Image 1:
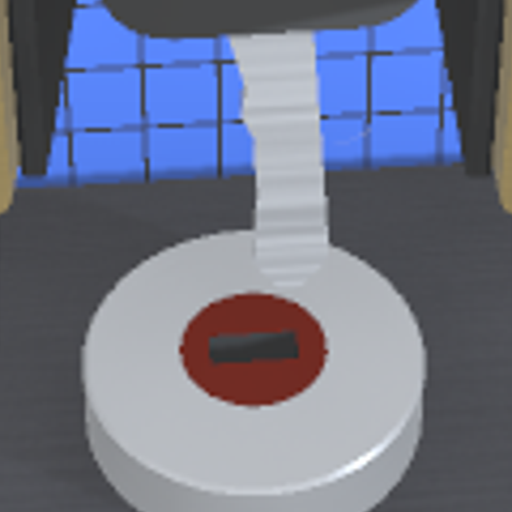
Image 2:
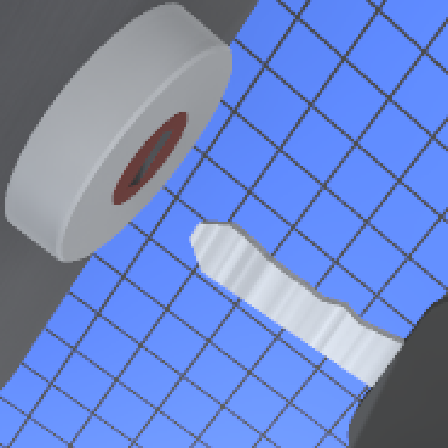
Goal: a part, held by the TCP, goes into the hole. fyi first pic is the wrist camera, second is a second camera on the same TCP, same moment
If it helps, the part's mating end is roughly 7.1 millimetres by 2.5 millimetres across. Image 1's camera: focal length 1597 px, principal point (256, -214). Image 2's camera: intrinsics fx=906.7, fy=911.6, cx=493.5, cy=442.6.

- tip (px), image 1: (289, 276)
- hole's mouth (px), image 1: (253, 347)
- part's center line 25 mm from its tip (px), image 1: (269, 41)
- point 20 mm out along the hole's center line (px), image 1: (253, 172)
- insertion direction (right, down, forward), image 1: [0.00, 0.89, 0.46]
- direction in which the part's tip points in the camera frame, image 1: [0.07, 0.89, 0.45]
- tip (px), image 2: (197, 229)
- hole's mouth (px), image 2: (150, 158)
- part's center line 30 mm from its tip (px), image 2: (409, 376)
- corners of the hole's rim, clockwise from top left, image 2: (163, 132), (174, 129), (138, 183), (126, 188)
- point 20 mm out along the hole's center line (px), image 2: (293, 274)
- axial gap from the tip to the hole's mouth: 8.4 mm
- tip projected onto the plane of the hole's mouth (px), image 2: (135, 180)
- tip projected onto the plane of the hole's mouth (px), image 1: (288, 347)

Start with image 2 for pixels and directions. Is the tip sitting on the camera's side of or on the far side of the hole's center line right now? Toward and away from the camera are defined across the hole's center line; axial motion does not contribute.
far side

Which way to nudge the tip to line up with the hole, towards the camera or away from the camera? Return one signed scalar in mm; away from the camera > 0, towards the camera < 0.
-0.9

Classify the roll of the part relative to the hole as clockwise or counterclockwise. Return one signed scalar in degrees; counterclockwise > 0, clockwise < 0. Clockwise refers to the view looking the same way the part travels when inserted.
-5

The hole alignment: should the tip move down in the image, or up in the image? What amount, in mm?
up, 3.0 mm

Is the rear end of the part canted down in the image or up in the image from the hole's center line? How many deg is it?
up, 4°

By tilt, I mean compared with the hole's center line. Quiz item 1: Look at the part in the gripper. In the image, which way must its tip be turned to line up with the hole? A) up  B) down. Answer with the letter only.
A

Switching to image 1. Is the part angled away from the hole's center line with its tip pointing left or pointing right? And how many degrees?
right, 4°
